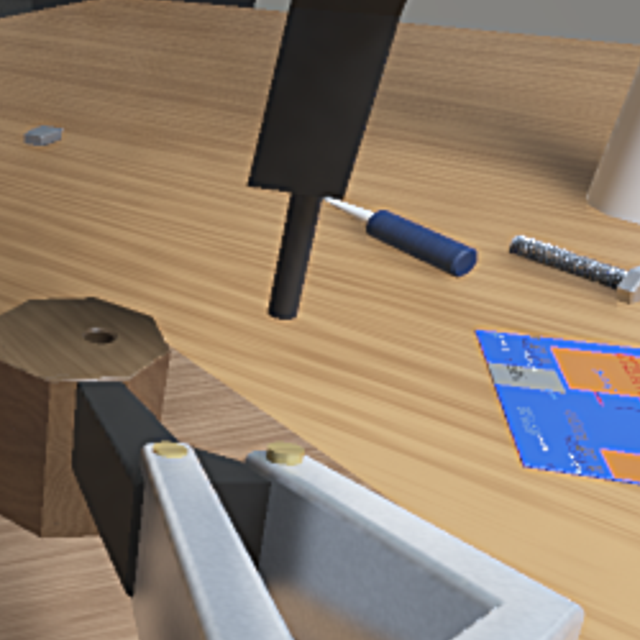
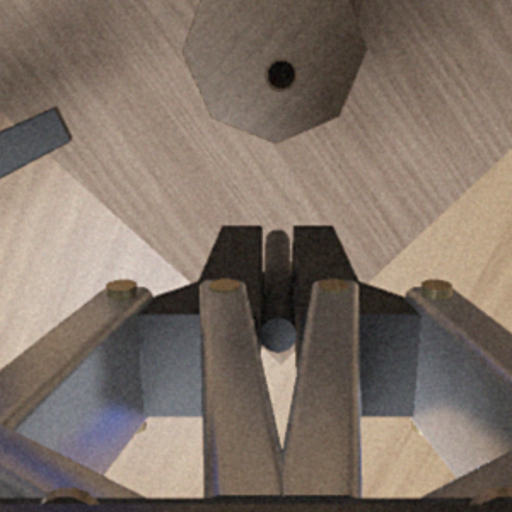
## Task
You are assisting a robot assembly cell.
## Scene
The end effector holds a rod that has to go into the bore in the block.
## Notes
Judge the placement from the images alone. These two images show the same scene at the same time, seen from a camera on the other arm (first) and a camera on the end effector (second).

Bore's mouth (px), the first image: (99, 335)
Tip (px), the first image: (282, 313)
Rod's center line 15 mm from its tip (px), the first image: (296, 245)
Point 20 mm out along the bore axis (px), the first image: (107, 254)
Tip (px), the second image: (277, 241)
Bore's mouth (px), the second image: (281, 74)
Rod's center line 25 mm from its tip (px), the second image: (277, 271)
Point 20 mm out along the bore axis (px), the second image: (280, 79)
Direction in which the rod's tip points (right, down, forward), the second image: [0.01, -0.29, 0.96]
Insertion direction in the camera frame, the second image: [0.02, -0.30, 0.95]
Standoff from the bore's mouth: 12.1 mm
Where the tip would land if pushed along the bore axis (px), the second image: (278, 228)
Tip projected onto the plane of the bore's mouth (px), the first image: (270, 363)

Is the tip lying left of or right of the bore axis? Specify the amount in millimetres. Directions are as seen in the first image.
Right, 37.6 mm

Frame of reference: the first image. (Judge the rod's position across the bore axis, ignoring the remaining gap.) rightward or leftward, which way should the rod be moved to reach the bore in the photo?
leftward

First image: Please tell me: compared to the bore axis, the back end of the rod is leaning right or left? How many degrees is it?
Left, 0.7°

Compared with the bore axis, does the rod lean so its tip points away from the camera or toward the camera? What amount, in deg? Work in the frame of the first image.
Toward, 0.8°

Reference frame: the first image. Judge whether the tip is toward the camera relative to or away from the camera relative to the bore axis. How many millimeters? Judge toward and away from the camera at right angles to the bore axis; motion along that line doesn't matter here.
Toward, 3.9 mm

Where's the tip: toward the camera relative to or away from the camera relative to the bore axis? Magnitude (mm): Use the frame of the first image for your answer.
Toward, 3.9 mm
